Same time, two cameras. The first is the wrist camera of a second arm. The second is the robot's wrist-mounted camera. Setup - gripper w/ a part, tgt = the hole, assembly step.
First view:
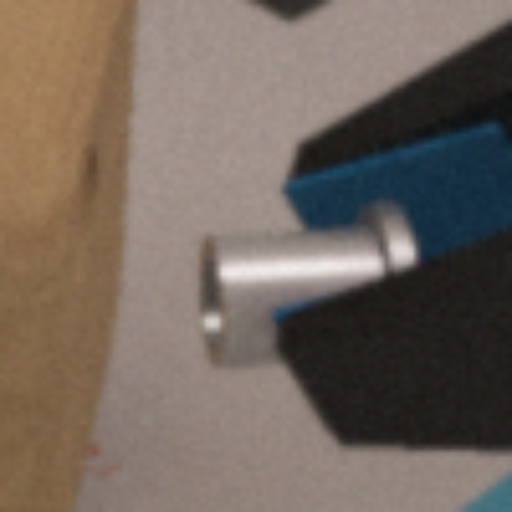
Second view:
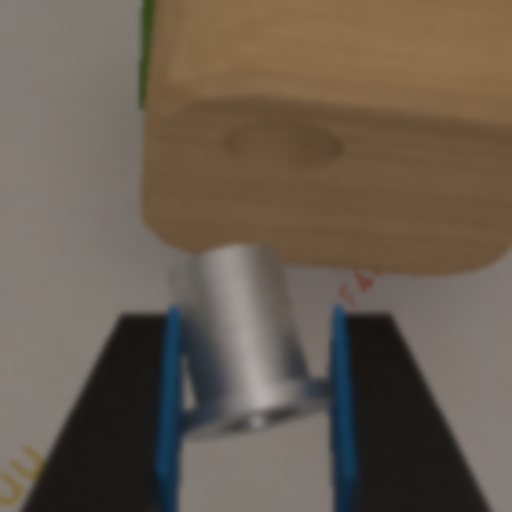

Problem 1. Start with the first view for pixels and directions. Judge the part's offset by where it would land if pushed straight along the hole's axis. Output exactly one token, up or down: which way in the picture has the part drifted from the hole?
down

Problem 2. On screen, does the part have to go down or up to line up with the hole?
Up

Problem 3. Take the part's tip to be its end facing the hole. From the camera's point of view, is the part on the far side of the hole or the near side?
The near side

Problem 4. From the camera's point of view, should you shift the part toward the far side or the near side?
The far side

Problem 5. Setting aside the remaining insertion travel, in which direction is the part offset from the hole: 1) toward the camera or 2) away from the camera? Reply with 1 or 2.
1

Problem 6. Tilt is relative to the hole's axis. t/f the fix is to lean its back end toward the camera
true

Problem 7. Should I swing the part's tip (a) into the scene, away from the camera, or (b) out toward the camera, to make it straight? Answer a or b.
a

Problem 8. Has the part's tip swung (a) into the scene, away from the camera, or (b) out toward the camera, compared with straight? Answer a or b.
b

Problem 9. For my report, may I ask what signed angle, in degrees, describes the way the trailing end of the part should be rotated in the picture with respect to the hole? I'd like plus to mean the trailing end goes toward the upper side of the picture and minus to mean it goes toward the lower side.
-10.0°

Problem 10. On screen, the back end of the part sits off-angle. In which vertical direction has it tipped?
Up
